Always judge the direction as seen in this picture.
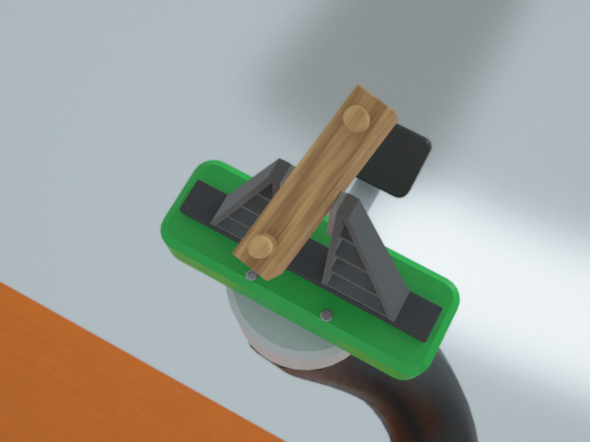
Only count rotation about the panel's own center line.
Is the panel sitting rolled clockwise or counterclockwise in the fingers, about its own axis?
Clockwise
